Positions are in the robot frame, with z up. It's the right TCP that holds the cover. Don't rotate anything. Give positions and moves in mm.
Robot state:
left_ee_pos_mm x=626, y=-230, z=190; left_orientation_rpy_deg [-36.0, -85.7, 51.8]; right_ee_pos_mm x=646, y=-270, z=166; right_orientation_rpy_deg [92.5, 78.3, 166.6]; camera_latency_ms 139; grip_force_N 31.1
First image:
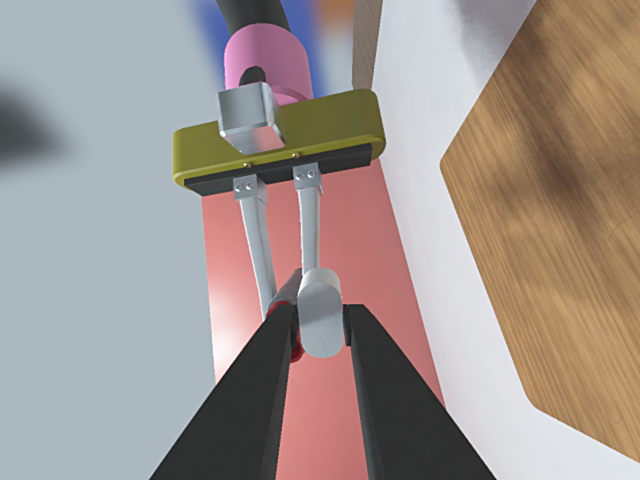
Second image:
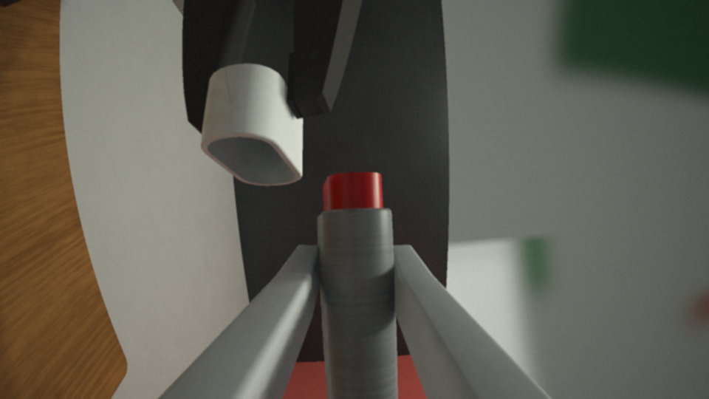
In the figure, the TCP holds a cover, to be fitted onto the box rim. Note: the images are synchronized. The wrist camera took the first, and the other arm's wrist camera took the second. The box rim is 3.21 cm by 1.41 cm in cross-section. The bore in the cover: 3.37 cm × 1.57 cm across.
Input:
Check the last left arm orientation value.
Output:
[-36.0, -85.7, 51.8]
